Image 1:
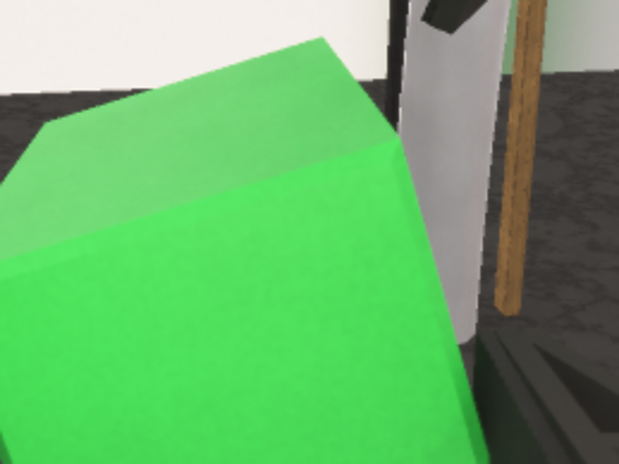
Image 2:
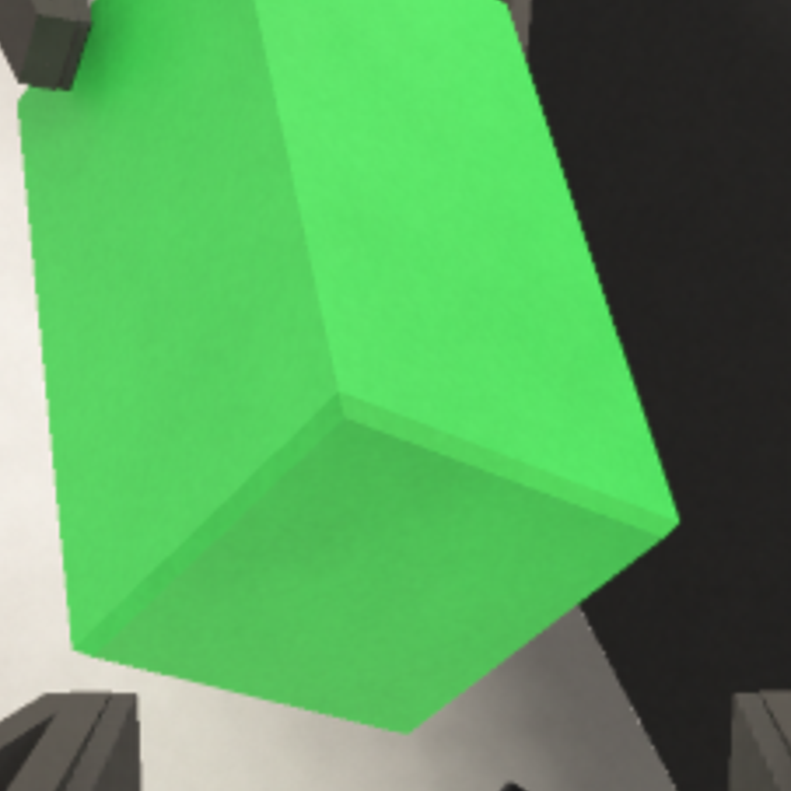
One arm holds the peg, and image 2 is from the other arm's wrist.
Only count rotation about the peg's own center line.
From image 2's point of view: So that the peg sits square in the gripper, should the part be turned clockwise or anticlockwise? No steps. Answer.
anticlockwise
